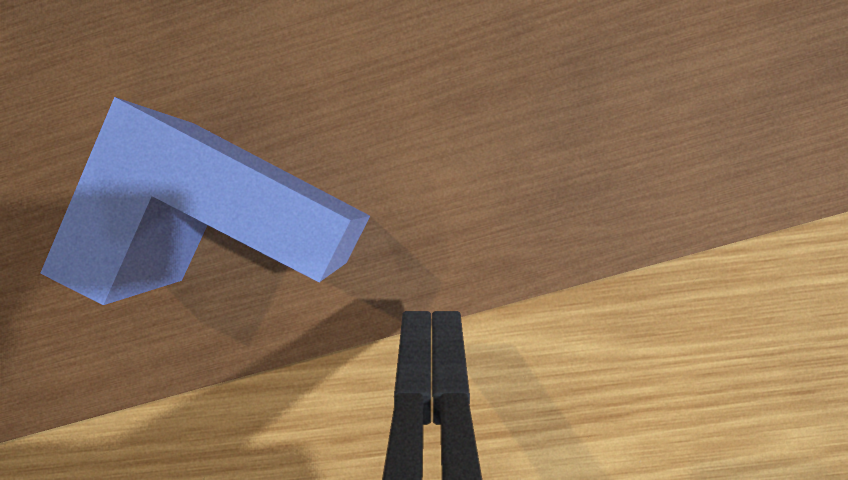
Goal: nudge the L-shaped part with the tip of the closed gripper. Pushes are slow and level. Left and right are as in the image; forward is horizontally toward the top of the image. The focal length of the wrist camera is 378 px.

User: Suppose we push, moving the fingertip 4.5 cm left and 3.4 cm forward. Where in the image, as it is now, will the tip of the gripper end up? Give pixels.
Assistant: [282, 214]

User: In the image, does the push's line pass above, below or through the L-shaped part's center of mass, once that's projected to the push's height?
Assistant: Above it

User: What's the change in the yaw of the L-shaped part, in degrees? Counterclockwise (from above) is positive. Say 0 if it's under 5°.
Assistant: 10

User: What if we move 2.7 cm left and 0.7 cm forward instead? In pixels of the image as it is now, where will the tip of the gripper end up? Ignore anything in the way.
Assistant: [342, 301]

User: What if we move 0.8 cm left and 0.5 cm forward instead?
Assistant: [404, 308]

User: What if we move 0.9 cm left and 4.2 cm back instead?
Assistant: [402, 453]
